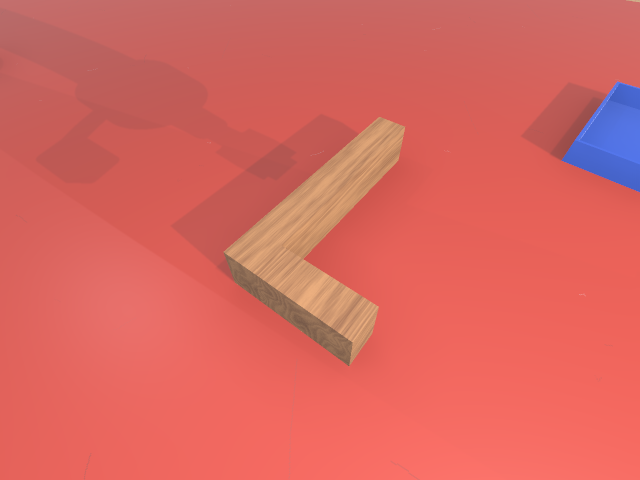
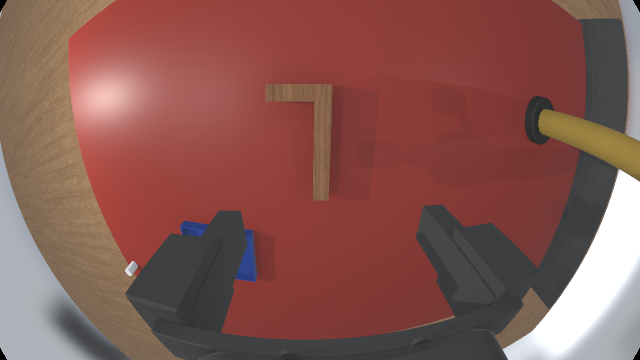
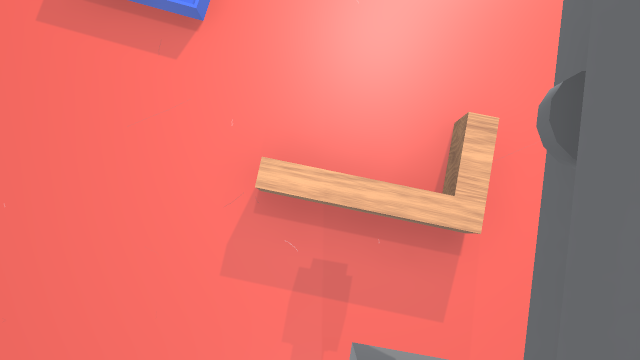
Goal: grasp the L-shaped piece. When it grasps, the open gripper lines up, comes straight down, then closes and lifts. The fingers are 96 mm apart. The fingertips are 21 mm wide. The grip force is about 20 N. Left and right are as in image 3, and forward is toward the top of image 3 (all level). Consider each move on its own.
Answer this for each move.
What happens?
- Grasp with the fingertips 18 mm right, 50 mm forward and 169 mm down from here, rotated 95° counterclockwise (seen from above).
A finger hits the L-shaped piece on the way in.
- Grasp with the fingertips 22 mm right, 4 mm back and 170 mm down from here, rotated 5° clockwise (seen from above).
It's held firmly, and lifts cleanly.
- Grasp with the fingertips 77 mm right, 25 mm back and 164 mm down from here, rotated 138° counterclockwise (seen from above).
It slips out as the fingers close.
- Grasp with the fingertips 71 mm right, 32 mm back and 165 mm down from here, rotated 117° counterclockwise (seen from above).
It slips out as the fingers close.
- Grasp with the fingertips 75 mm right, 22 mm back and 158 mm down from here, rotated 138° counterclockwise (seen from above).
It slips out as the fingers close.
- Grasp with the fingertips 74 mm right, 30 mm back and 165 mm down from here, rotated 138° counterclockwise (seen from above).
It slips out as the fingers close.
